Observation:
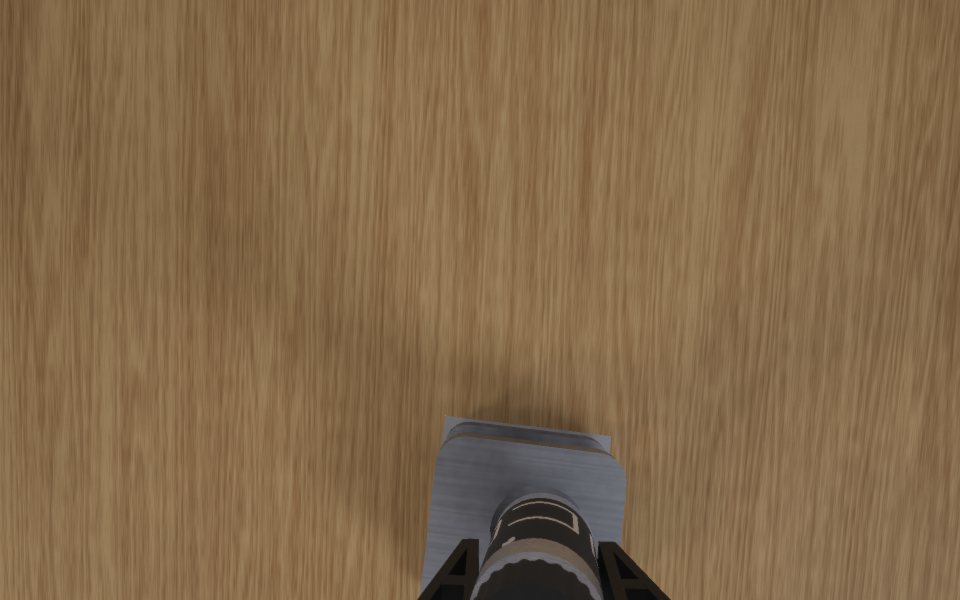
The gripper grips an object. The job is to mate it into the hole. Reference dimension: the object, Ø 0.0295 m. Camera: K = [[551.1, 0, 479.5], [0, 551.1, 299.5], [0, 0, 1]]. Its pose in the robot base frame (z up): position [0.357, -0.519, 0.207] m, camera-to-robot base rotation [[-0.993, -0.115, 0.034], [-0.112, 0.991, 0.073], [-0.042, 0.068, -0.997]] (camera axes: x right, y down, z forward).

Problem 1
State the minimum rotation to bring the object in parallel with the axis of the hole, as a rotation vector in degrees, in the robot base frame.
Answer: [0, -7, -1]
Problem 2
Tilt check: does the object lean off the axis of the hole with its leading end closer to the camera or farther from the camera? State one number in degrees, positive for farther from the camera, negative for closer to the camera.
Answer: +1.9
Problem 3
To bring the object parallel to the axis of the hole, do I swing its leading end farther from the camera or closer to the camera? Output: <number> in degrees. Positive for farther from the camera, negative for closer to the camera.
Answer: -1.9
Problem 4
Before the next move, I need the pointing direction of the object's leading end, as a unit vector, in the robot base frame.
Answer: [-0.12, 0.13, -0.98]
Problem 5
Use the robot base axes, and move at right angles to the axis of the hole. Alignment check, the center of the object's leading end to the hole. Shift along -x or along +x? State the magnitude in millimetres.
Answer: +x, 0.4 mm
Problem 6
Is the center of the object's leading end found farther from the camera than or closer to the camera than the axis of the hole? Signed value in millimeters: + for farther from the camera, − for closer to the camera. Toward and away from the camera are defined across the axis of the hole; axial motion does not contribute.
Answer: -1.8
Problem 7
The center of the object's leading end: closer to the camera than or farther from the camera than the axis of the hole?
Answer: closer
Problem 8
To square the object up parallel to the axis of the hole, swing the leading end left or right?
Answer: left
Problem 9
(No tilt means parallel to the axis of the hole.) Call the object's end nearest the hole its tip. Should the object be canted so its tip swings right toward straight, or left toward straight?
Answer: Left
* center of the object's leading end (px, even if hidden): [543, 541]
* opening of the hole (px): [538, 534]
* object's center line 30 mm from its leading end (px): [539, 584]
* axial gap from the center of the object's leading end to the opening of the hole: 11.3 mm
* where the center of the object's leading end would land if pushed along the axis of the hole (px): [540, 528]
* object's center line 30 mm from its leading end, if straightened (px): [554, 586]
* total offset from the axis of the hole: 2.1 mm
